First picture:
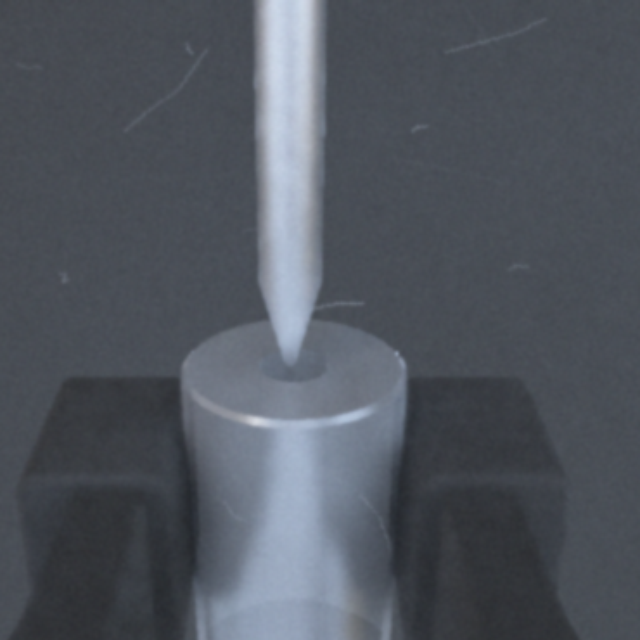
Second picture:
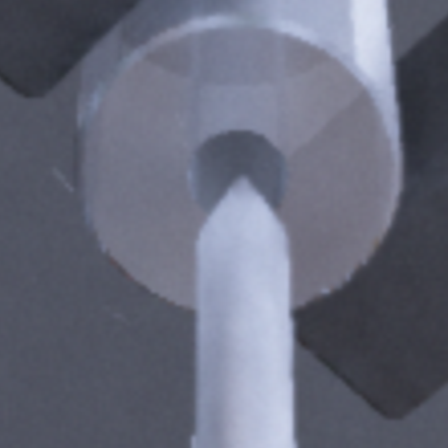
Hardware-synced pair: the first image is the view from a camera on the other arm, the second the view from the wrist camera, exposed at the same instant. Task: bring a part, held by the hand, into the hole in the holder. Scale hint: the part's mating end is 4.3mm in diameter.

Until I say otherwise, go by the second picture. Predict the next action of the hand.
It's lined up and straight, so push it straight in.
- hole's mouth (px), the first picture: [294, 365]
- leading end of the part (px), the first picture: [290, 363]
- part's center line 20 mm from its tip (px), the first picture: [290, 76]
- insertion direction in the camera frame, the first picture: [0.00, 0.84, 0.55]
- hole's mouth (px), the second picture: [238, 177]
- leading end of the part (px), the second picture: [242, 182]
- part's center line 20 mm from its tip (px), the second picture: [243, 399]
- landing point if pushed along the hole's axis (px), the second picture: [242, 180]
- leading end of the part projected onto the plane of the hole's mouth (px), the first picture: [290, 365]
